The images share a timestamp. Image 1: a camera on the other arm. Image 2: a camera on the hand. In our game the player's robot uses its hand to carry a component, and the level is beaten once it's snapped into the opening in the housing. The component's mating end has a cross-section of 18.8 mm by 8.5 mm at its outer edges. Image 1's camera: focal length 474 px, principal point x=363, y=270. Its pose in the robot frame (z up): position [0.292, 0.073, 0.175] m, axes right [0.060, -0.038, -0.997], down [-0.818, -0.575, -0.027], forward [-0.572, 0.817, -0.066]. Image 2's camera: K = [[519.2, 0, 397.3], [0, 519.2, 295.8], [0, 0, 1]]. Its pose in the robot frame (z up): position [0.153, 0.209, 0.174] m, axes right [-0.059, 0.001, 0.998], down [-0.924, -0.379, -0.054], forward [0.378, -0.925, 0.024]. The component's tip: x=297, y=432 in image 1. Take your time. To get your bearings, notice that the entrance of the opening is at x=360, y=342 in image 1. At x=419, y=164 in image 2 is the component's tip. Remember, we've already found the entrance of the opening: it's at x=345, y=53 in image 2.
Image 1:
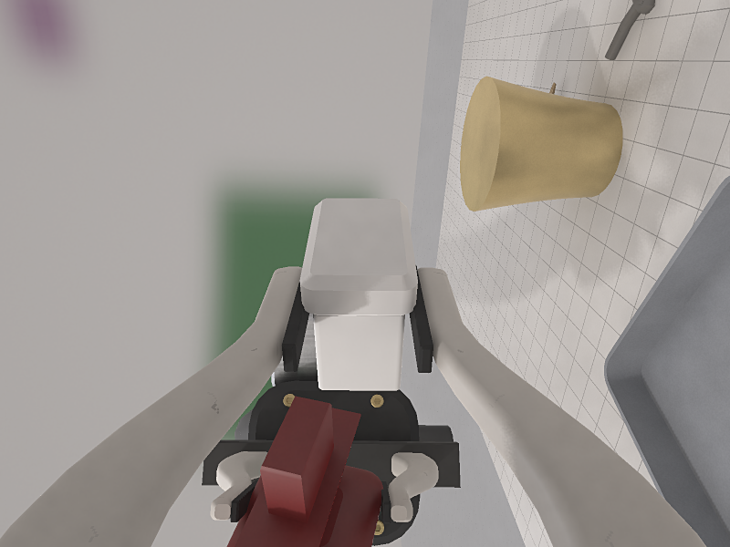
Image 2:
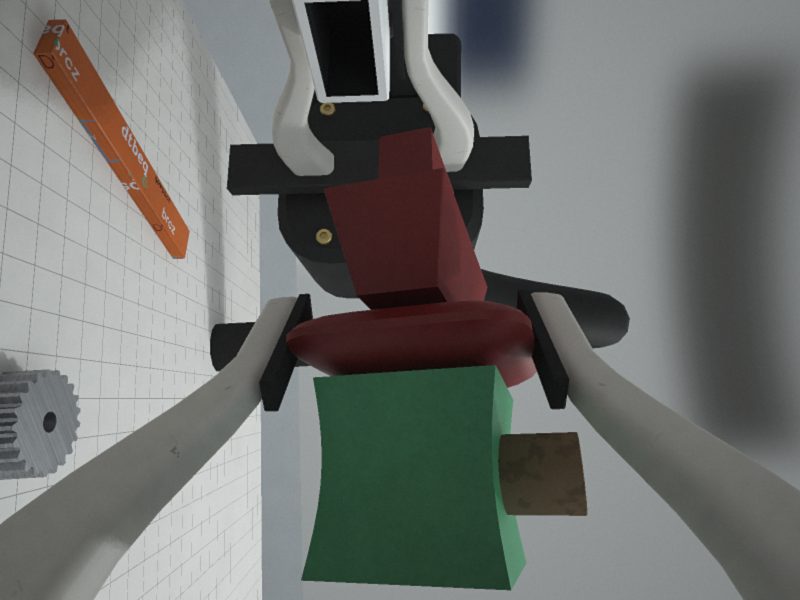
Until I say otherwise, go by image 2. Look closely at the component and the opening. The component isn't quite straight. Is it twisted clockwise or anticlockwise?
anticlockwise
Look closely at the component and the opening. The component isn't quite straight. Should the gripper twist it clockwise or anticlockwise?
clockwise
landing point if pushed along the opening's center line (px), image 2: x=417, y=79
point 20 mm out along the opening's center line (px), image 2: x=340, y=145
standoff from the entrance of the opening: 19 mm
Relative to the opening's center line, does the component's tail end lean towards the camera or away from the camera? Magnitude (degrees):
away, 1°
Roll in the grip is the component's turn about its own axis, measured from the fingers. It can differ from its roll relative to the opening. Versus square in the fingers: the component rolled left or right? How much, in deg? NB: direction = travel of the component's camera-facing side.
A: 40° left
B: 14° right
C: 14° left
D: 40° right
C
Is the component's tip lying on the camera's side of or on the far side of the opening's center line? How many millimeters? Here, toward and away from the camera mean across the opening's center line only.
far side, 5 mm
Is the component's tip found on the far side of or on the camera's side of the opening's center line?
far side
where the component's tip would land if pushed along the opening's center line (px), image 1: x=289, y=367
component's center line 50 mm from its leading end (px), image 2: x=425, y=465
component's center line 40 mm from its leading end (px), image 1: x=310, y=533
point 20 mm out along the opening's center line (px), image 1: x=360, y=409
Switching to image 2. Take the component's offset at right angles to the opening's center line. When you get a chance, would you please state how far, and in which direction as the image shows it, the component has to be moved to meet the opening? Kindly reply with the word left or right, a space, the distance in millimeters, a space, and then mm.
left 13 mm
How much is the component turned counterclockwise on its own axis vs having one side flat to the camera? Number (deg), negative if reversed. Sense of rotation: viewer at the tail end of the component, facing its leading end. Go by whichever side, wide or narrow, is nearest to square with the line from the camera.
14
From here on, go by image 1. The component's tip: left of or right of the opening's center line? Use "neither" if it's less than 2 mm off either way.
left
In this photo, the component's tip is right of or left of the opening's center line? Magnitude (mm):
left, 14 mm
